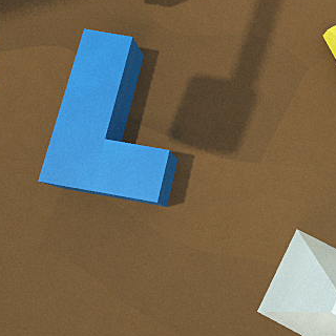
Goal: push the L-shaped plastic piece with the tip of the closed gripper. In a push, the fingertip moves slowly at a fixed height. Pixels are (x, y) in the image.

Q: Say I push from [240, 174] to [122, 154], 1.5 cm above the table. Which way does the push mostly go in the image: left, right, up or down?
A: left

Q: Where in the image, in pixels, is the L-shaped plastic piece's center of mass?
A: [107, 129]

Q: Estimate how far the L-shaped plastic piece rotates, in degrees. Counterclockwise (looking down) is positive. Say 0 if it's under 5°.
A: -11
